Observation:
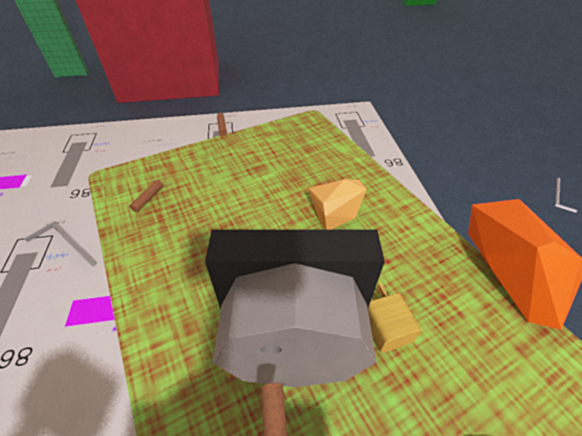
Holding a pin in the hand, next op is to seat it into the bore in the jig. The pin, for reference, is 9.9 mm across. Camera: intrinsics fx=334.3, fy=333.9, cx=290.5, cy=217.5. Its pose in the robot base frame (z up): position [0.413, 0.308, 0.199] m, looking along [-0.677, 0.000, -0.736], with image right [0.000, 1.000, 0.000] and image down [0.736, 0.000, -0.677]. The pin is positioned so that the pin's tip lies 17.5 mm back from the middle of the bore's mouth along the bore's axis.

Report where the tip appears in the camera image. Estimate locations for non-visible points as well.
(272, 386)

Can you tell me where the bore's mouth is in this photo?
(271, 349)

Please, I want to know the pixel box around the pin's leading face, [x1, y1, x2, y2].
[261, 382, 283, 390]

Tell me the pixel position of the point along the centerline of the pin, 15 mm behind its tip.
(274, 424)

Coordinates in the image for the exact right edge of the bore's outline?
(281, 350)

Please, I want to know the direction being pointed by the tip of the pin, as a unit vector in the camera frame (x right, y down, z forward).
[-0.10, -0.71, 0.70]

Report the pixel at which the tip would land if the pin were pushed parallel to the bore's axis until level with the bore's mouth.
(273, 348)

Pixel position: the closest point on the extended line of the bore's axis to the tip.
(269, 388)

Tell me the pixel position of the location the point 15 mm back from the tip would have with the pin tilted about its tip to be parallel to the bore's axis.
(270, 424)

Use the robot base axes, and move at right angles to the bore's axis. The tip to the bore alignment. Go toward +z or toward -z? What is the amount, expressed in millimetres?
-z, 1.9 mm

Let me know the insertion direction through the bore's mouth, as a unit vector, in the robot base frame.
[-1.00, 0.00, 0.00]

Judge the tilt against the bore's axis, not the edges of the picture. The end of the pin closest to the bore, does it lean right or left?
It leans left.

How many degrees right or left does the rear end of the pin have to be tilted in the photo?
5.9° left.

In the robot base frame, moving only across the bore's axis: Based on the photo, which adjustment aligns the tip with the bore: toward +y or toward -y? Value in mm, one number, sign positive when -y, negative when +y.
1.3

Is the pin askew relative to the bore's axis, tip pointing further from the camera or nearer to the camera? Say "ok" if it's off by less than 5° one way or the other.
ok

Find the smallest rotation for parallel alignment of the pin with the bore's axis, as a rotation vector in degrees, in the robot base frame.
[0, 2, -6]
